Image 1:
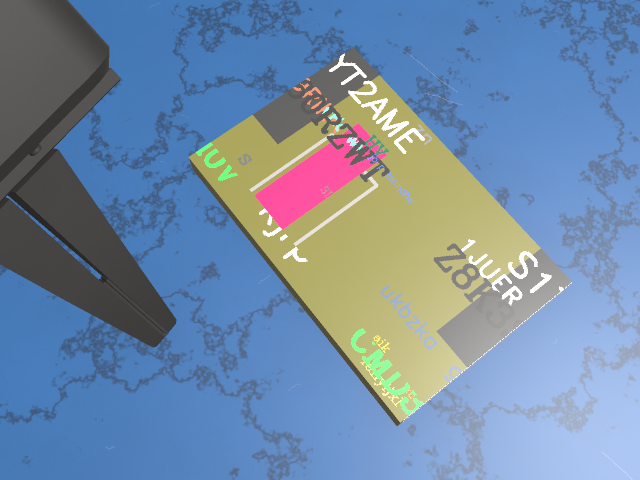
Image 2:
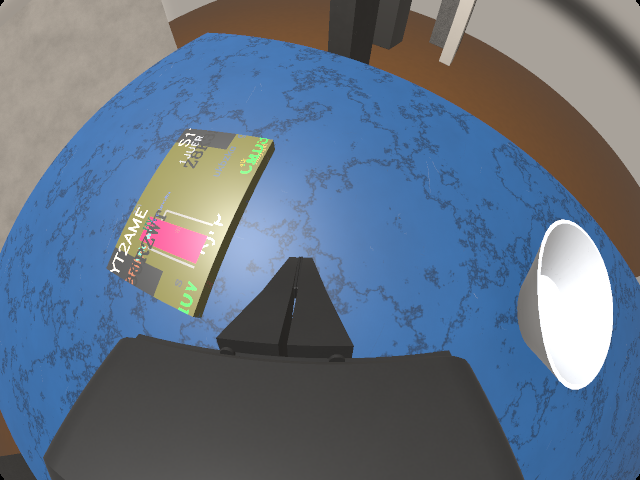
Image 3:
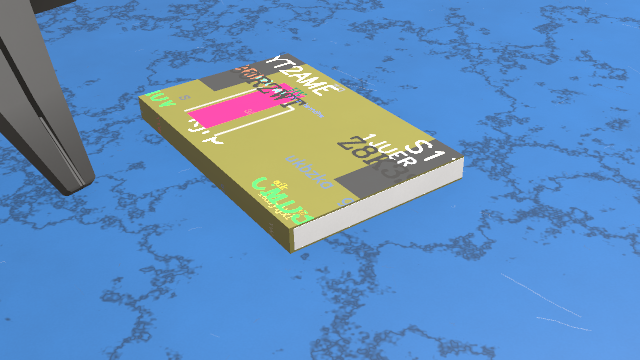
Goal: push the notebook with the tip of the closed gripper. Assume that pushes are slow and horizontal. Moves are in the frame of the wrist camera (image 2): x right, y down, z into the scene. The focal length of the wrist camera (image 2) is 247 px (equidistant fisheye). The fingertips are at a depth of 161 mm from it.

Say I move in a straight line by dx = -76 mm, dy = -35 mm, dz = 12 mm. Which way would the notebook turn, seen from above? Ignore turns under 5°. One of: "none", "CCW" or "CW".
none
